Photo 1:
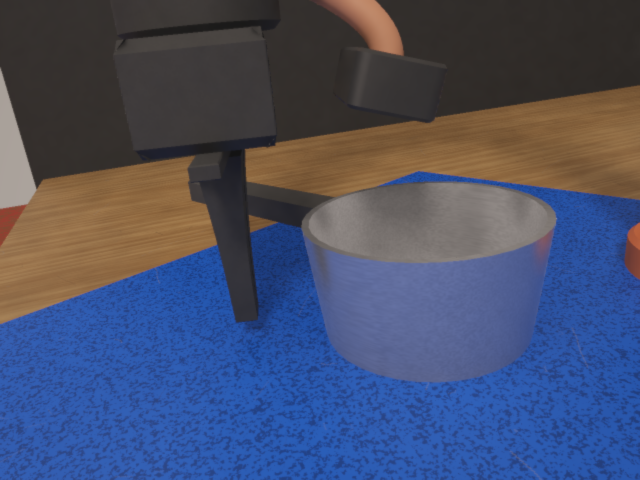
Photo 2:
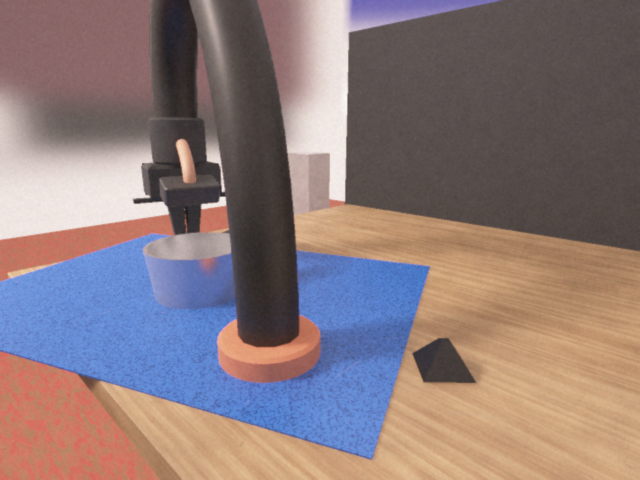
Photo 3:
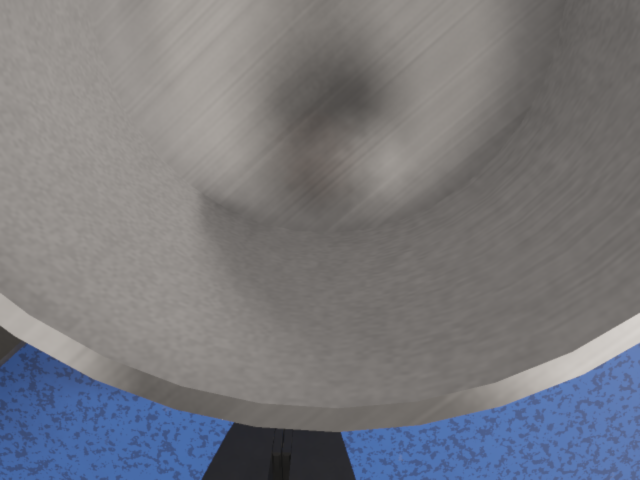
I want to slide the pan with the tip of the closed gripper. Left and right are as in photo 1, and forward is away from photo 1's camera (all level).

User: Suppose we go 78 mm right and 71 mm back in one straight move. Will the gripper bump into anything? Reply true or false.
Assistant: true
